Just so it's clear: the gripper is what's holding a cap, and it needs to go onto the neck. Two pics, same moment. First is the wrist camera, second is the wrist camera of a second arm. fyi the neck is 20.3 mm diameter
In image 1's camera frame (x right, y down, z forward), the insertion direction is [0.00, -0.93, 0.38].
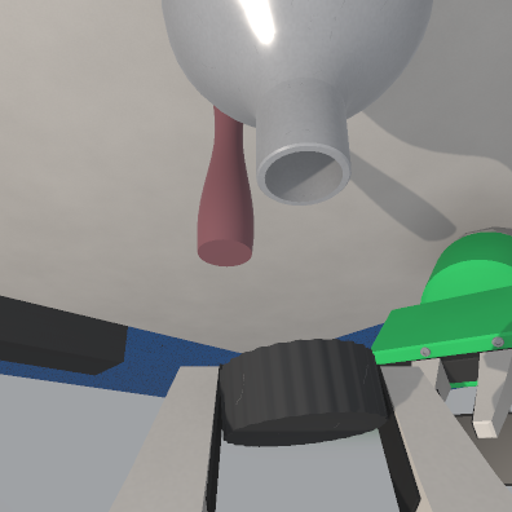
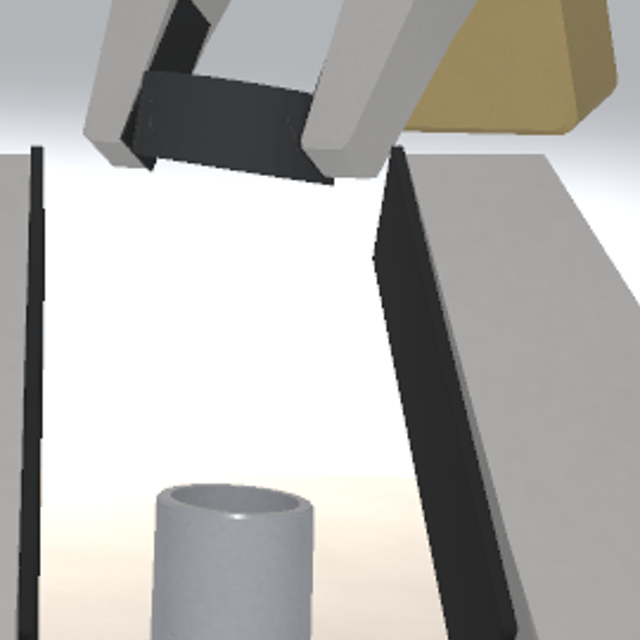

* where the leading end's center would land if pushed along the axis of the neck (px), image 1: (290, 175)
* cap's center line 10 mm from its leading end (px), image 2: (242, 95)
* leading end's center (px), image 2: (231, 169)
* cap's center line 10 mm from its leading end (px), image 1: (304, 425)
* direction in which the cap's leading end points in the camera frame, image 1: [-0.09, -0.90, 0.43]
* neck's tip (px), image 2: (235, 498)
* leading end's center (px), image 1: (296, 368)
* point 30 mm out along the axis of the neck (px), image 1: (309, 307)
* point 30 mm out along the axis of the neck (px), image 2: (243, 262)
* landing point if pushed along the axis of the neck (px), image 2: (220, 494)

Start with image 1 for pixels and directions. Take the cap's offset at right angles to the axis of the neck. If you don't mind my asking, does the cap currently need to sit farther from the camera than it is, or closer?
farther

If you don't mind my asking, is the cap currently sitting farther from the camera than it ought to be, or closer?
closer
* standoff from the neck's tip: 42.0 mm

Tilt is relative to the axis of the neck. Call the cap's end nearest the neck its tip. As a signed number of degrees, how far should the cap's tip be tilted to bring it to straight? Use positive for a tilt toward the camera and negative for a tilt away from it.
+3.0°

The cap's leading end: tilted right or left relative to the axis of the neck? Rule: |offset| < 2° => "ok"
left

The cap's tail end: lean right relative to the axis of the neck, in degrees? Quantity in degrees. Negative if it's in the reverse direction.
5.6
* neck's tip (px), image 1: (303, 178)
